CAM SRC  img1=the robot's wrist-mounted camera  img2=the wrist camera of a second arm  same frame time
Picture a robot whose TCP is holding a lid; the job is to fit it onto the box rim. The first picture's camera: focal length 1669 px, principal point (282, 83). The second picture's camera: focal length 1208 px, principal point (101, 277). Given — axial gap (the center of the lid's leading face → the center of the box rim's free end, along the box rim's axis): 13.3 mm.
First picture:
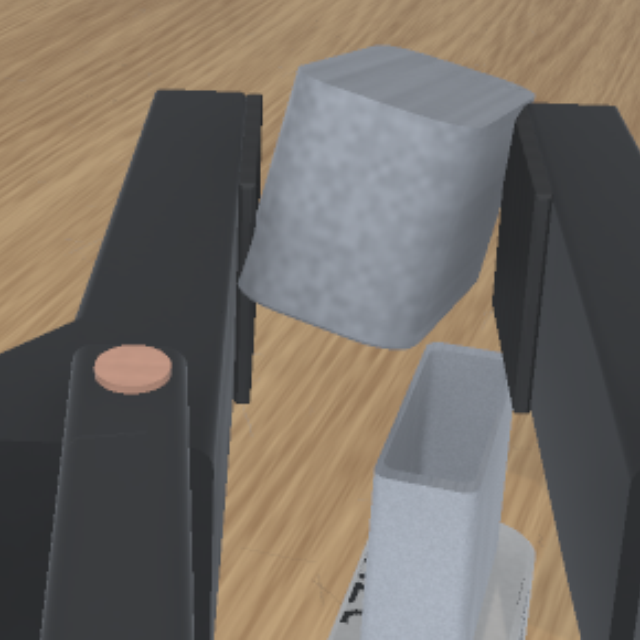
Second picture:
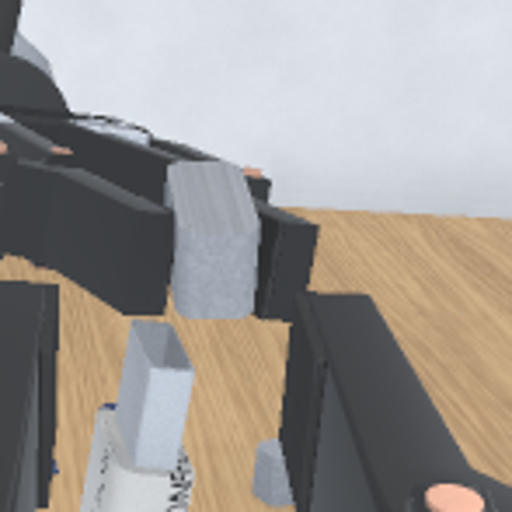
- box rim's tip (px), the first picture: (450, 411)
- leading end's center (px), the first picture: (365, 283)
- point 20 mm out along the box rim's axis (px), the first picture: (471, 204)
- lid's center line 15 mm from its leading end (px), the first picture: (415, 117)
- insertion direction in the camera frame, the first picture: [-0.06, 0.95, 0.31]
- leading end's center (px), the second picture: (206, 278)
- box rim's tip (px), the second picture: (161, 344)
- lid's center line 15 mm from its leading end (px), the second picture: (210, 210)
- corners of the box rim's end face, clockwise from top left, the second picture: (130, 318), (171, 323), (196, 373), (151, 368)
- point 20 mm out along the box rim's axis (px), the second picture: (179, 248)
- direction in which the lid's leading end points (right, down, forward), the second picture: [0.00, 0.87, 0.49]
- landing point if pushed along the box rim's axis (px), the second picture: (194, 339)
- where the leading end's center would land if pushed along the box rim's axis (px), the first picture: (354, 420)

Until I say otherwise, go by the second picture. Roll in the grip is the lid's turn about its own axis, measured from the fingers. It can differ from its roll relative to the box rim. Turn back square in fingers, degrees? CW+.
-18°

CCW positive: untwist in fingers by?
+18°

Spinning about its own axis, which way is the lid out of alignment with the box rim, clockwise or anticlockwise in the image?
It's out clockwise.

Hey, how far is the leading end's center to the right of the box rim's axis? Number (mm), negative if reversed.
6.3

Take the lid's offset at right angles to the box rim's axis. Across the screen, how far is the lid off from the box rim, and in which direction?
6.3 mm to the right

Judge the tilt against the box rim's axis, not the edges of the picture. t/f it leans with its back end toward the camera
true

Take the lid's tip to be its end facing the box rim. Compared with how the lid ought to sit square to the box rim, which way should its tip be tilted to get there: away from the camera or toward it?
Toward it

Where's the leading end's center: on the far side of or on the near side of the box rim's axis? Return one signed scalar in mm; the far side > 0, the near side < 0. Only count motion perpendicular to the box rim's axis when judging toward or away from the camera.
6.6

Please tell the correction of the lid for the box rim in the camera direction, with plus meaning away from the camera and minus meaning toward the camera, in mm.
-6.6 mm

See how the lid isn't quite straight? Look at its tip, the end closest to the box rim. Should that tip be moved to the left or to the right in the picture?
Left

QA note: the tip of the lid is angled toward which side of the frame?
Right

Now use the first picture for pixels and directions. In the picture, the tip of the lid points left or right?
left

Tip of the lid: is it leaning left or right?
Left.
